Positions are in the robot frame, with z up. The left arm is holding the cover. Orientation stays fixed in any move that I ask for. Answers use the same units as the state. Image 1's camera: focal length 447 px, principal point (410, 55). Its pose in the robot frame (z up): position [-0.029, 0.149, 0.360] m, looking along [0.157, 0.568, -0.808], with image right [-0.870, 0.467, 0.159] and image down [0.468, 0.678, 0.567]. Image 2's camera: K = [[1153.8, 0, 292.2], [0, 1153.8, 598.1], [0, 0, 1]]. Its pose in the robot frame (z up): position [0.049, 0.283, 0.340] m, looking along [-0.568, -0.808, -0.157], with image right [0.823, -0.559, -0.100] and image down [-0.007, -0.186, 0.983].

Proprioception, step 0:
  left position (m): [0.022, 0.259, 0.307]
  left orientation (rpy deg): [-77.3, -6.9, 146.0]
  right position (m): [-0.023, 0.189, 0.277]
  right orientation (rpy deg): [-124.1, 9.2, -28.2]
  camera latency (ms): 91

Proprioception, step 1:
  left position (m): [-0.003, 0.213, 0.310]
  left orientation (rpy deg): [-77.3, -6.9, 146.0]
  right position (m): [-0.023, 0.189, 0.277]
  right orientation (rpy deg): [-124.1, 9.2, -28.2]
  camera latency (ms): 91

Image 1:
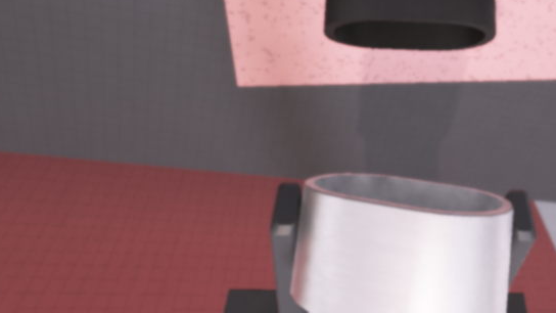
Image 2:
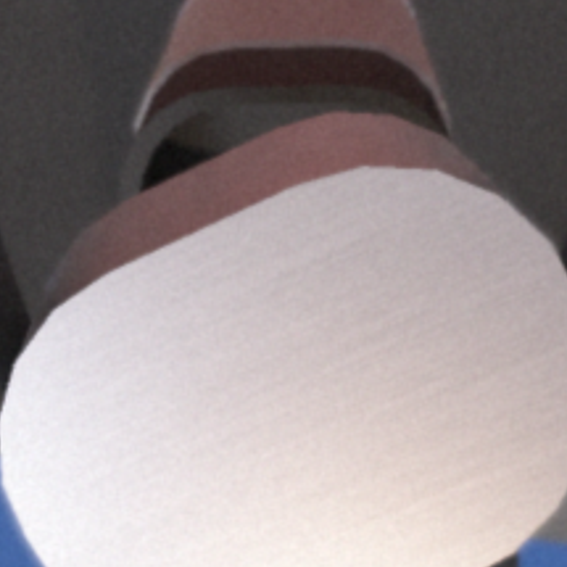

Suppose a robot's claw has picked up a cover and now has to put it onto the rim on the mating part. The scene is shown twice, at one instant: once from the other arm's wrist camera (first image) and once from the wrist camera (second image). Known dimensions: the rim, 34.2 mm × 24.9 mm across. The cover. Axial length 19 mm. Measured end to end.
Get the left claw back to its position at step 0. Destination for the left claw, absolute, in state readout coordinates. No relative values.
[0.022, 0.259, 0.307]

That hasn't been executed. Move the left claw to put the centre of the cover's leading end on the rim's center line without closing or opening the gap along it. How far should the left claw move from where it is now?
[0.000, 0.000, 0.000]
